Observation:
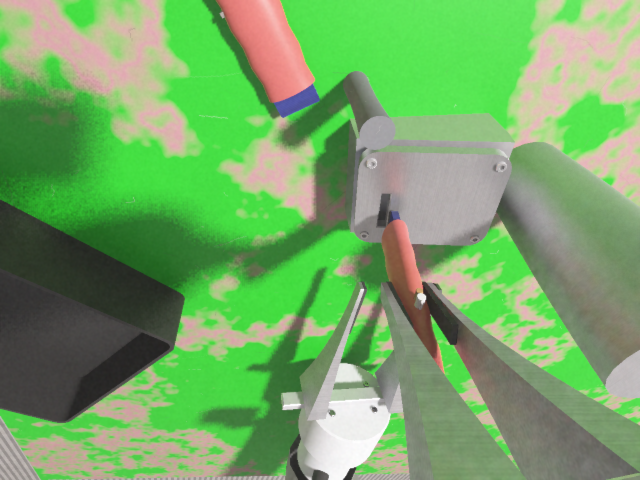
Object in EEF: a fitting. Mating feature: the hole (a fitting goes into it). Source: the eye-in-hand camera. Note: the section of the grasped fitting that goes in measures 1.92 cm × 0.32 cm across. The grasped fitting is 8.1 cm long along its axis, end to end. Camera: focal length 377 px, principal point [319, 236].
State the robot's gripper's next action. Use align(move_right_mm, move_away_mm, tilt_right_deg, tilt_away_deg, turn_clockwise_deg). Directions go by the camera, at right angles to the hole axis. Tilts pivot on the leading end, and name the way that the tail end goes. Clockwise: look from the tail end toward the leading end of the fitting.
align(-3.0, -7.8, -3, -1, -1)
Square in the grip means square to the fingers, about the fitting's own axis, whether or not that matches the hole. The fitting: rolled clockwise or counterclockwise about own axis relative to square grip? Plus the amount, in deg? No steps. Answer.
clockwise, 0.7°
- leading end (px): [391, 225]
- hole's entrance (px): [383, 211]
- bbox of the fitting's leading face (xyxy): [386, 211, 397, 239]
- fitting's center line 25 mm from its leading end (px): [399, 261]
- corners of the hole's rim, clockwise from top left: [381, 194], [390, 194], [385, 227], [377, 227]
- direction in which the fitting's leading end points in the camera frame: [0.00, -0.67, 0.75]
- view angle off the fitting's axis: 41.3°
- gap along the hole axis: 2.3 mm
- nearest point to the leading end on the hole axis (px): [384, 214]
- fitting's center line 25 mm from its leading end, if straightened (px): [396, 261]
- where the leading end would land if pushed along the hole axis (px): [391, 222]
